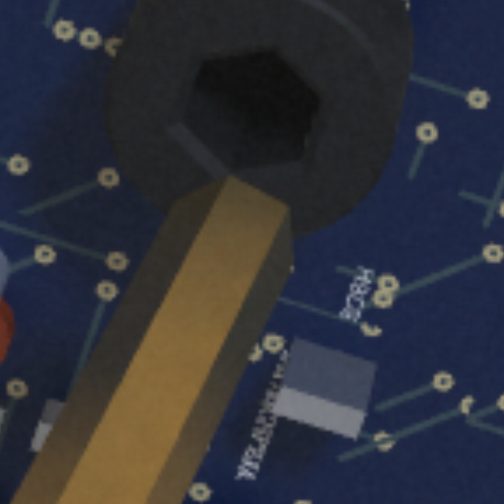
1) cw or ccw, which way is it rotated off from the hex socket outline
ccw

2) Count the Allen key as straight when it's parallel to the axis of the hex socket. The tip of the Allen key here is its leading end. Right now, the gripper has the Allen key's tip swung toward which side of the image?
Right

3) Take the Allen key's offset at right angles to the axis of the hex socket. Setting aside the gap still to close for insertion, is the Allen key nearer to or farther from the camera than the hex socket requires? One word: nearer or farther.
farther

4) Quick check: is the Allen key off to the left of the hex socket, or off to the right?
It's off to the right.

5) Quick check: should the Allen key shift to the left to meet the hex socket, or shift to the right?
It should shift to the left.

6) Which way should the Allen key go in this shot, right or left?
It should go left.

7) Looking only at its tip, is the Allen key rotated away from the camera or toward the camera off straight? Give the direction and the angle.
Toward the camera, 5°

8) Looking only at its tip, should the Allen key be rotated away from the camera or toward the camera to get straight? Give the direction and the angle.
Away from the camera, 5°
